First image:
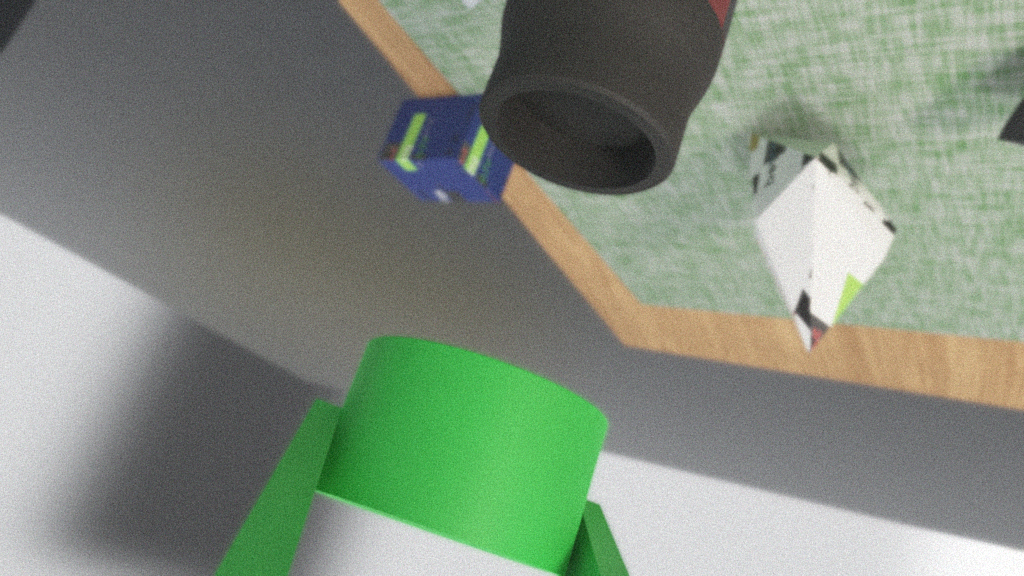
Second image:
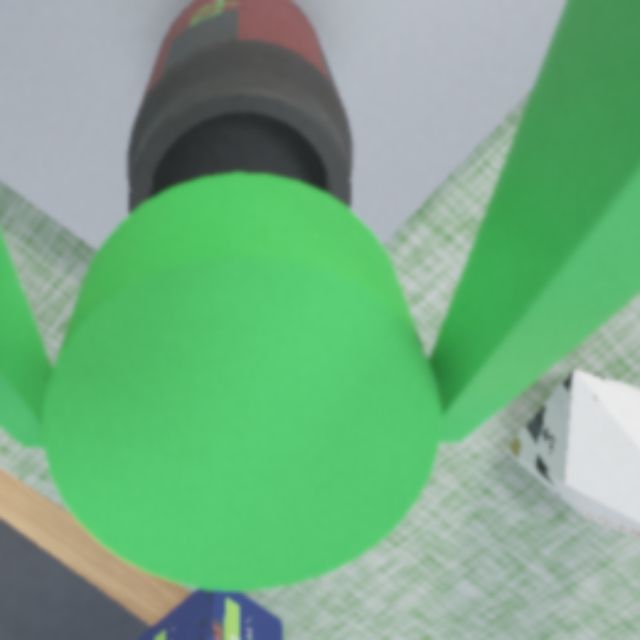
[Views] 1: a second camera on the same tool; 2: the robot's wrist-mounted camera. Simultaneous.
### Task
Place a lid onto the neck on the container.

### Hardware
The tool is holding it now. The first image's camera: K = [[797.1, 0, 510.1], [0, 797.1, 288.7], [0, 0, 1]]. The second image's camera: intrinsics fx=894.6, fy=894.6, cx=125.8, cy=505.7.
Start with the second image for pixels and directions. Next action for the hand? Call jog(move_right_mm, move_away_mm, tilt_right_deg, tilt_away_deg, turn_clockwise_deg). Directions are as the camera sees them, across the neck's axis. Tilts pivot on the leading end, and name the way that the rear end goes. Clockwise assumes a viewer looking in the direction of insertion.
jog(0.4, -0.4, 0, 0, 0)
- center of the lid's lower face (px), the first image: x=486, y=386
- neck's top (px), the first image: x=573, y=143
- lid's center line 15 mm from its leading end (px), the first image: x=461, y=460
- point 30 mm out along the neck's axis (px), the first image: x=531, y=264
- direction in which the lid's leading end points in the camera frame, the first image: [0.31, -0.89, 0.32]
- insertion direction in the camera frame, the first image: [0.32, -0.89, 0.32]
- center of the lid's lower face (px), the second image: x=235, y=339
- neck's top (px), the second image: x=238, y=208
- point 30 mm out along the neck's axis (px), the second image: x=238, y=266
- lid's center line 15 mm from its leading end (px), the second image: x=235, y=389
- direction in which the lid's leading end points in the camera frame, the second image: [0.10, -0.60, 0.79]
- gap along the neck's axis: 57 mm
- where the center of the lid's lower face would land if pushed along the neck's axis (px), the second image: x=236, y=210
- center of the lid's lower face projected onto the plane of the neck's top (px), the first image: x=571, y=143
